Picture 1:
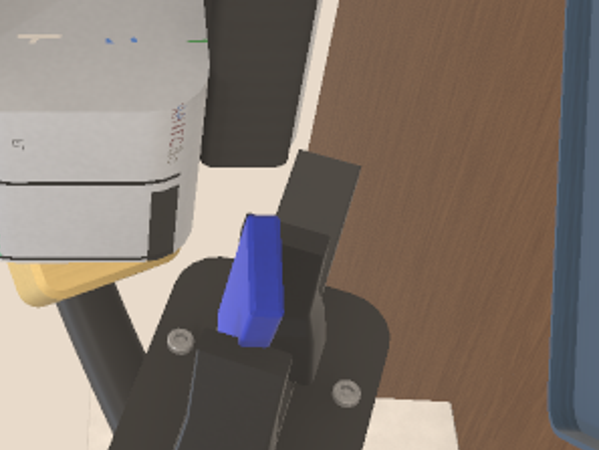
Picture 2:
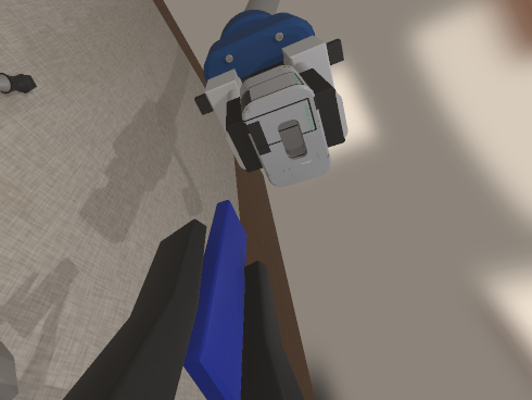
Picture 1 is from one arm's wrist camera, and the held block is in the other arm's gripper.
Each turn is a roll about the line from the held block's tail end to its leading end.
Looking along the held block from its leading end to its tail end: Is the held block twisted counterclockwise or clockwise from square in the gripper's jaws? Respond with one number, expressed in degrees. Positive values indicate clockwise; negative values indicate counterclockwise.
-20

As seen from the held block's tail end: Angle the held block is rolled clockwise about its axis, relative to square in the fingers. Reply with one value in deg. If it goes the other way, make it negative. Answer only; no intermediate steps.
20

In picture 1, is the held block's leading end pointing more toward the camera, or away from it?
Toward

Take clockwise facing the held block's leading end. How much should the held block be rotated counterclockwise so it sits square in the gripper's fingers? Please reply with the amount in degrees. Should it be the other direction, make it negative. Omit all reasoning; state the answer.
-20

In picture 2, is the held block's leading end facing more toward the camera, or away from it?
Away
